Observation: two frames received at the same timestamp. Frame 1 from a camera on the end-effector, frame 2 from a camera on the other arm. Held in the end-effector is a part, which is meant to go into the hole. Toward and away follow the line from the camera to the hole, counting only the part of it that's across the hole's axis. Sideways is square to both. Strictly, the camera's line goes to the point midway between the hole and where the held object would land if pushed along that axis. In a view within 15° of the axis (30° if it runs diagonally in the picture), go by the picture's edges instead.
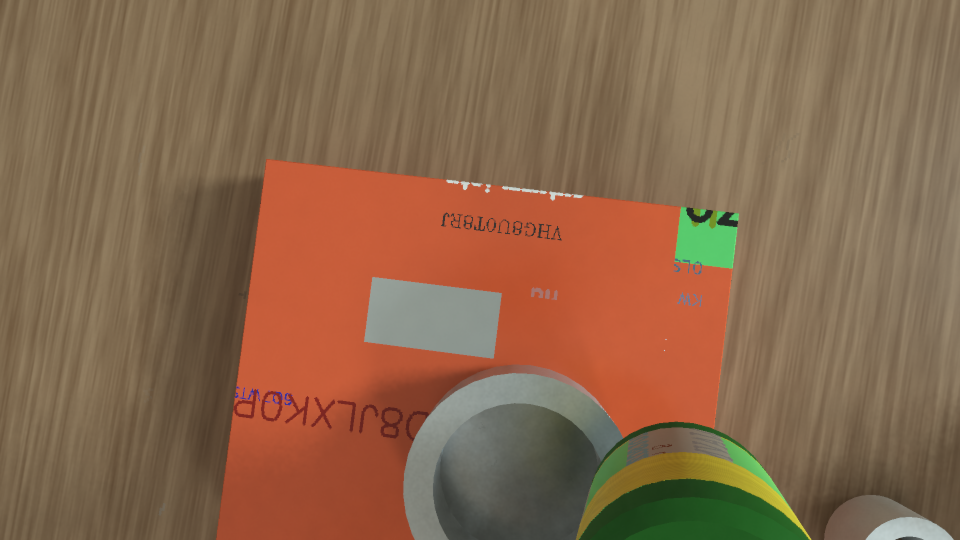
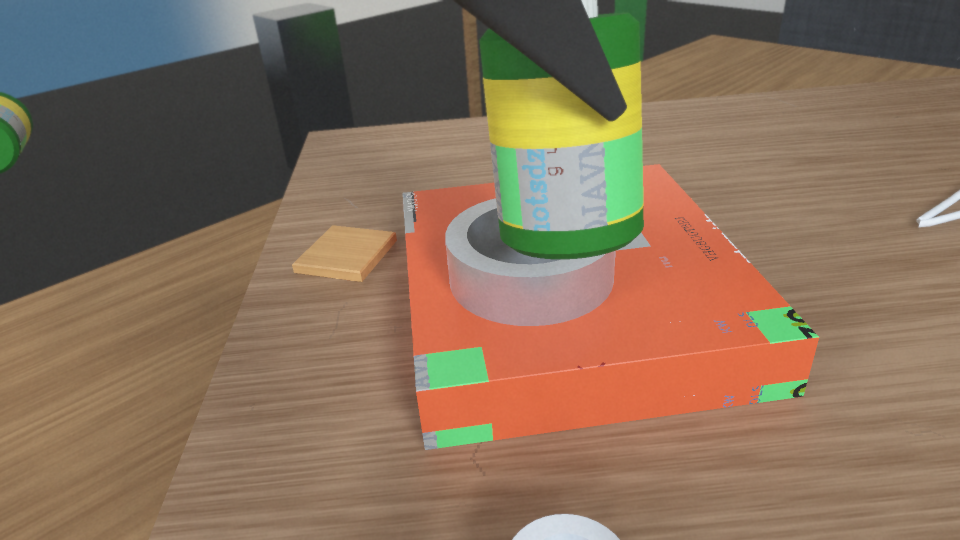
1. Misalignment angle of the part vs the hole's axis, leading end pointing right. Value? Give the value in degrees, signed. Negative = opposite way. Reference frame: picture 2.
3.8
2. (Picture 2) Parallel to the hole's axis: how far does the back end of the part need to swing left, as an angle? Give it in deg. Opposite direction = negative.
-3.8
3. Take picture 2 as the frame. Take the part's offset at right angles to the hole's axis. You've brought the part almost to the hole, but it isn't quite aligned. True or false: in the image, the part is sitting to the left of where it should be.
False
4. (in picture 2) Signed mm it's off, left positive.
-10.5 mm
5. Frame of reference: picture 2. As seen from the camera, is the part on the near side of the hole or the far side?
near
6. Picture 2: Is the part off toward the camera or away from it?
toward
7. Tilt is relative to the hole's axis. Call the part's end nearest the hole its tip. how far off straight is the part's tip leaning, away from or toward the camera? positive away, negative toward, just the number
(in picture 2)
-10.4°
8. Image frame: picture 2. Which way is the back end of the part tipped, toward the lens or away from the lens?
Away from the lens
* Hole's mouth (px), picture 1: (519, 490)
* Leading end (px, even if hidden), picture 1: (681, 511)
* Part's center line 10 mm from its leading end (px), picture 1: (684, 531)
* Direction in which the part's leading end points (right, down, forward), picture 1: [0.24, 0.03, 0.97]
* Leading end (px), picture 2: (571, 236)
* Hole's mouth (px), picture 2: (529, 230)
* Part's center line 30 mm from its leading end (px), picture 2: (562, 106)
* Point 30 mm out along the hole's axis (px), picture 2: (527, 128)
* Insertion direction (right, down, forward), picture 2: [0.06, 0.84, 0.53]
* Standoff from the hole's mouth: 0.0135 m
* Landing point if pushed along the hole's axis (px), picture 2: (570, 284)
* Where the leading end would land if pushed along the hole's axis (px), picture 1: (664, 488)
